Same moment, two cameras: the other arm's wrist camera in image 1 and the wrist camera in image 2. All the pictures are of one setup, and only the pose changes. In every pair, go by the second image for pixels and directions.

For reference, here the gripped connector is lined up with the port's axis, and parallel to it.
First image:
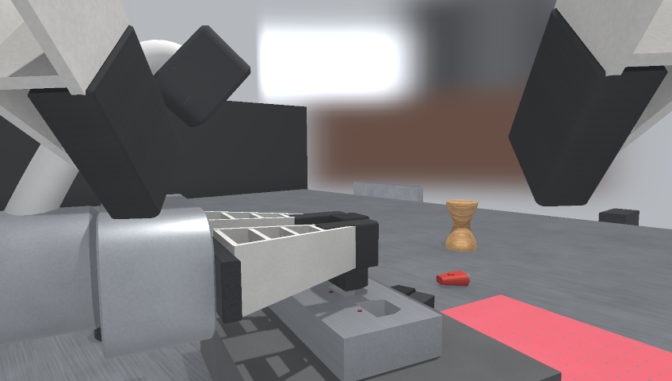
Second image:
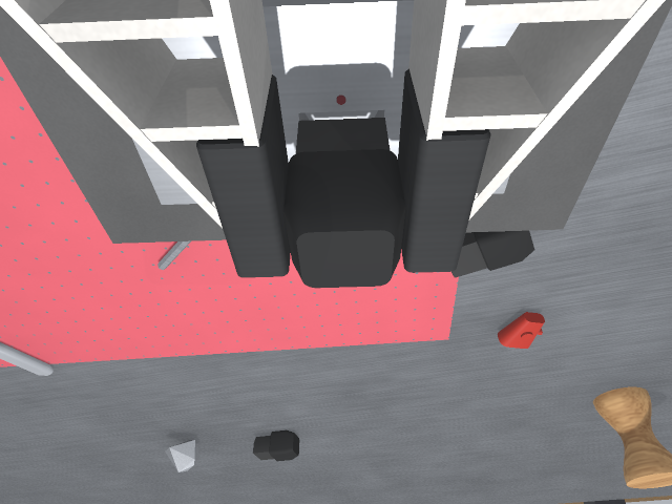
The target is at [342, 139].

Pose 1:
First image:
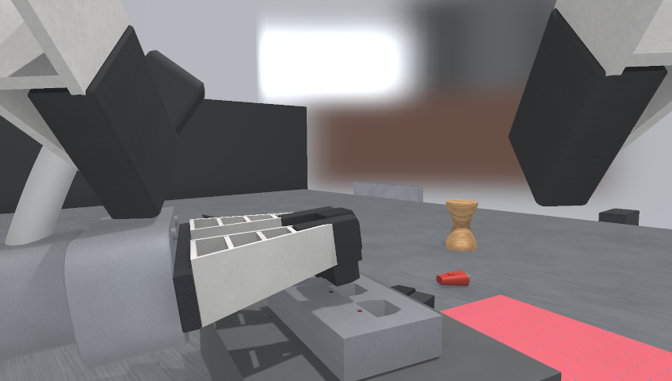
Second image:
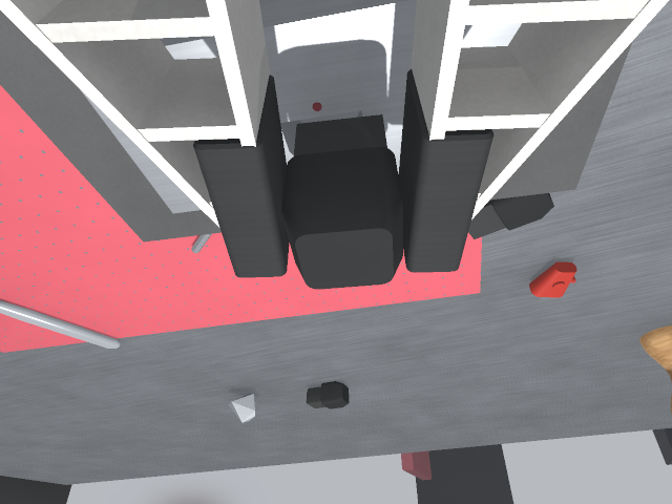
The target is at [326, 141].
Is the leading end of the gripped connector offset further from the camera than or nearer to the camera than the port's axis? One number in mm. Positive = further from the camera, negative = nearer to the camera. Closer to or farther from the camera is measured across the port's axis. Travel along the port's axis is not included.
-3
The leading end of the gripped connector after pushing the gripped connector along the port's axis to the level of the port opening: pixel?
[342, 132]

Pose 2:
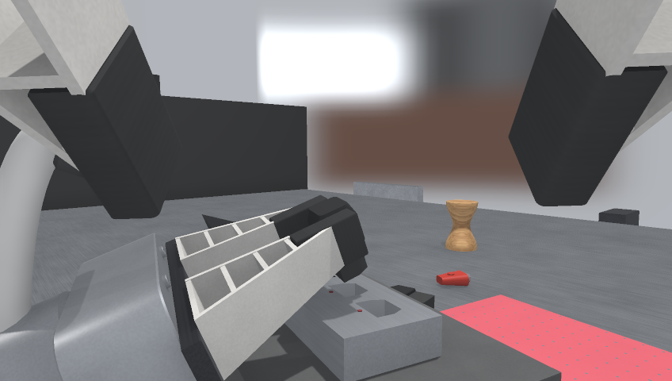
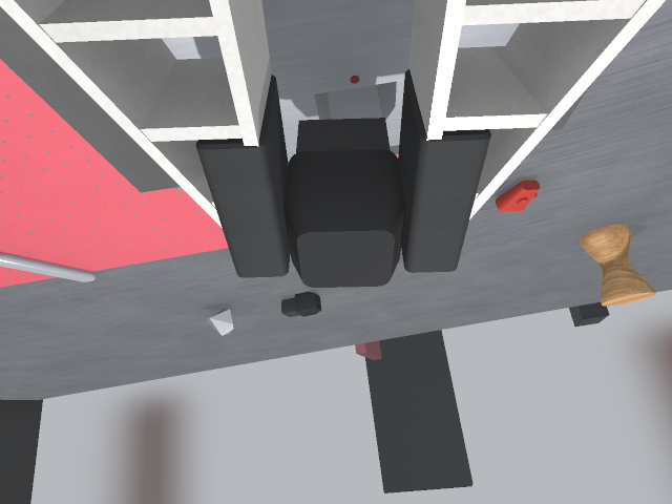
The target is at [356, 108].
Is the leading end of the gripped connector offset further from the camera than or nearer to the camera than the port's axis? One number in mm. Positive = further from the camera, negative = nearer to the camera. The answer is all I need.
-3
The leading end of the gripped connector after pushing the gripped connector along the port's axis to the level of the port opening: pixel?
[336, 104]

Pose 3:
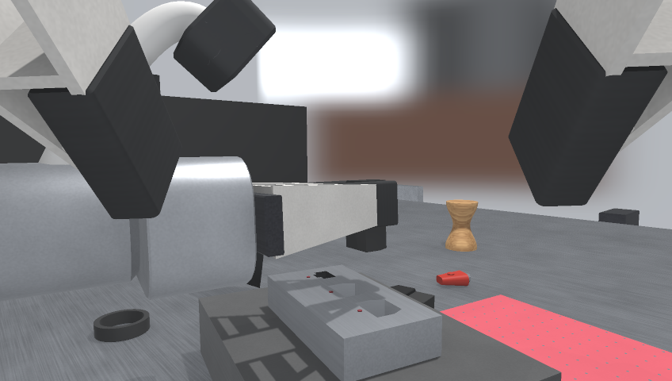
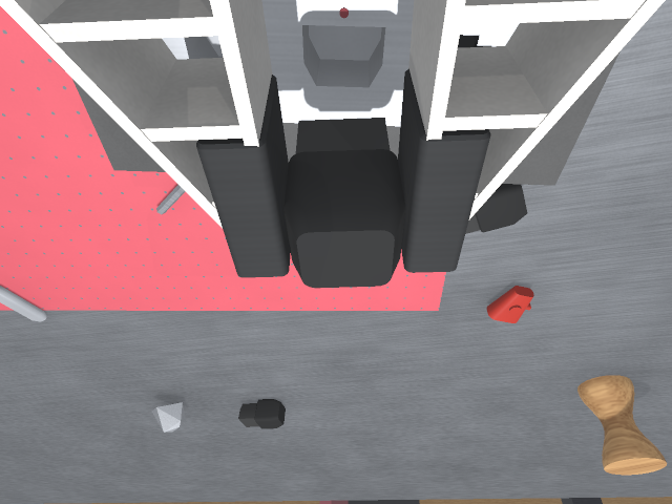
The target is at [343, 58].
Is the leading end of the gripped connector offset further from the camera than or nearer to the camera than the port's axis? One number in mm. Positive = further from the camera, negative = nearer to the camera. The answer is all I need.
11
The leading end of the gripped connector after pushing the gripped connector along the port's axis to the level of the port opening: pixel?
[345, 101]
